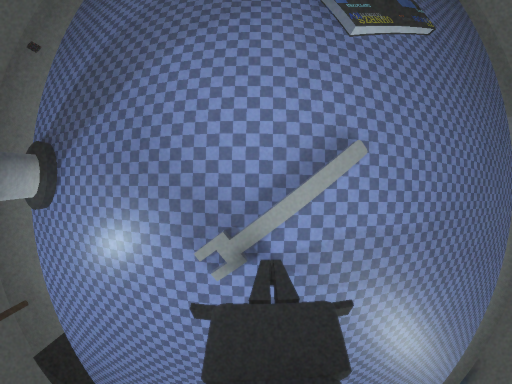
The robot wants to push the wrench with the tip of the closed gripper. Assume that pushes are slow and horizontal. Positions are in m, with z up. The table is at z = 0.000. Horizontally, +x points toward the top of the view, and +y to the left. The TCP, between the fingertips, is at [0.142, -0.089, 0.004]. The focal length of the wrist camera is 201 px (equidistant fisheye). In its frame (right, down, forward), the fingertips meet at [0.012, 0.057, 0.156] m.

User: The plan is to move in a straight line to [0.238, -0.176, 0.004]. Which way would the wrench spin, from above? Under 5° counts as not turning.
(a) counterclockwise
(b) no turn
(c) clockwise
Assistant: b

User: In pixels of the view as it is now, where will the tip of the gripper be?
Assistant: [370, 146]
